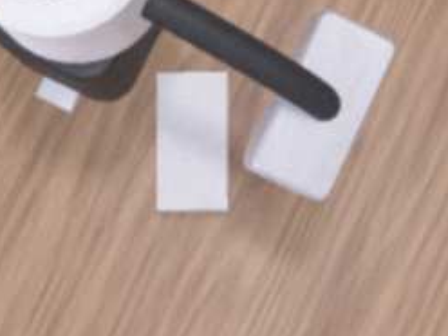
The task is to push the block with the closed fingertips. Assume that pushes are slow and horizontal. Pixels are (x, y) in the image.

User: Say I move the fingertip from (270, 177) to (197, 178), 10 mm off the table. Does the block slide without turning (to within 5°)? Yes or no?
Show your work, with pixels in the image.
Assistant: In the image, it goes mostly left.
The center of mass is at (193, 143).
The push's line passes below the center of mass.
Pushing left, below the center of mass, turns it clockwise.
Answer: No
